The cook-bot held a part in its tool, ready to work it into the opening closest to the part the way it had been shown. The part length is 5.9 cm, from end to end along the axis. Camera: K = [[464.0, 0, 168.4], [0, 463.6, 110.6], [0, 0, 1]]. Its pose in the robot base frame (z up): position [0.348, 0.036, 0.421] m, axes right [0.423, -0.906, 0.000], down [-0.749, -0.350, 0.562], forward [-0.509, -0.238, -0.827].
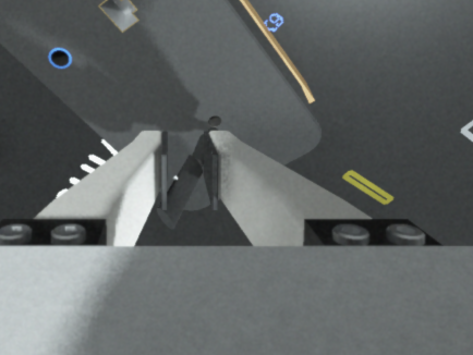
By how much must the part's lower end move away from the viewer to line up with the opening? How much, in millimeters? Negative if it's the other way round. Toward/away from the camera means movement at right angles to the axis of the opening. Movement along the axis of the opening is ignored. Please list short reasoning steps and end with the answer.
Tip at (213, 132), opening at (214, 121)
Gap along the axis ≈ 4.0 mm
Pushed straight in, it lands at (212, 126)
Its miss has a component of 4.3 px away from the viewer
Scale that way ≈ 1.96 px/mm
Offset = 4.3 / 1.96 = 2.2 mm
So: -2.2

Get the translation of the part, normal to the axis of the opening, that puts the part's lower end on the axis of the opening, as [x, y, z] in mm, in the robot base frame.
[2.4, 0.3, 0.0]

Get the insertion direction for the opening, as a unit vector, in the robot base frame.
[0.00, 0.00, -1.00]

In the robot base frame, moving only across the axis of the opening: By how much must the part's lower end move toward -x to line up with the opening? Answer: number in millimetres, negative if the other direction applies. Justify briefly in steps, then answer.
Move to the right ≈ 1.1 mm, along [0.57, -0.82, 0.00]
Move away from the viewer ≈ -2.2 mm, along [-0.82, -0.57, 0.00]
x: 1.1 × 0.57 + -2.2 × -0.82 = 2.4 mm
So: -2.4

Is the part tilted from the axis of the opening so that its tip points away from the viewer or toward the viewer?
Away

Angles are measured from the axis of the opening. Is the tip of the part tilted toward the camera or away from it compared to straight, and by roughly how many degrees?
Away from the camera, 12°

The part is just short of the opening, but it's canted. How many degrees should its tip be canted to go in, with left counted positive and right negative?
+17°

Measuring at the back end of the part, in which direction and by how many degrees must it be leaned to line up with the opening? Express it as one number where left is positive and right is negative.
-17°
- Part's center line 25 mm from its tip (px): (196, 162)
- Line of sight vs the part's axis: 30°
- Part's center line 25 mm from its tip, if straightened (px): (219, 173)
